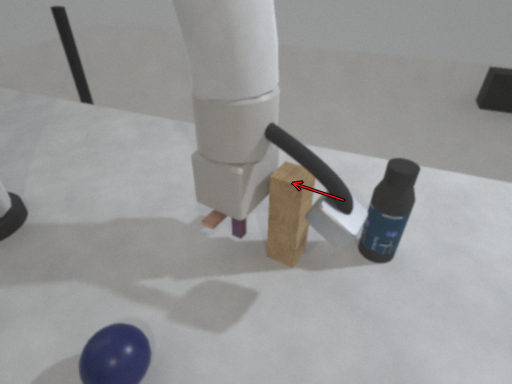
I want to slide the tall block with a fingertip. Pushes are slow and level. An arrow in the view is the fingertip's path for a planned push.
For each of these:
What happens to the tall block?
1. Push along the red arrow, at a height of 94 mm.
It starts to tip over.
